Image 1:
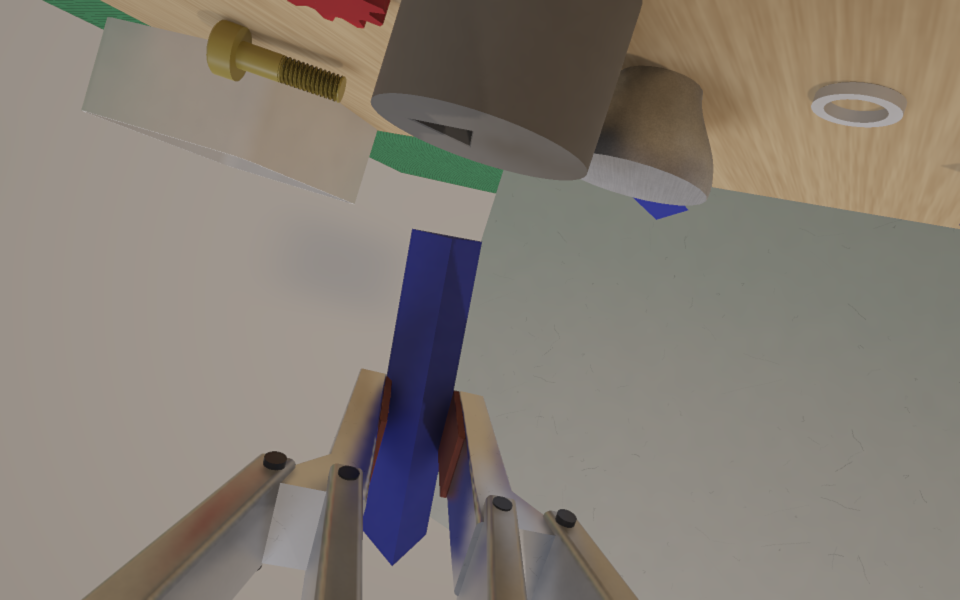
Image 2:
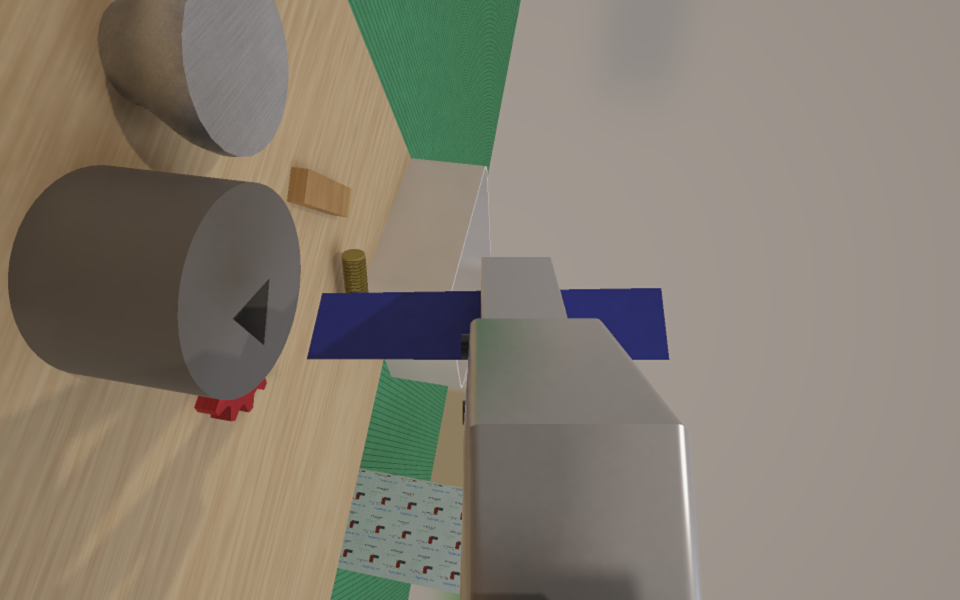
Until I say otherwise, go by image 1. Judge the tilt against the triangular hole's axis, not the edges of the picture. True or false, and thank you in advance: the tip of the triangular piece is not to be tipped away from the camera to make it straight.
False
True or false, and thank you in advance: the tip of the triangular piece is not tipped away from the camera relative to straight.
True
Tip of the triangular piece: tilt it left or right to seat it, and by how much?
Right by 7°
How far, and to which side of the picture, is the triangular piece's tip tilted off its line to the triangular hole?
7° to the left
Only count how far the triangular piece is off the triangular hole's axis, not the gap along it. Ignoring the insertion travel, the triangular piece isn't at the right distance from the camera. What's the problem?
It's too close to the camera.
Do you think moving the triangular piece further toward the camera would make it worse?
Yes
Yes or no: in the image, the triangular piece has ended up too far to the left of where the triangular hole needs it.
No
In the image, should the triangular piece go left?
Yes
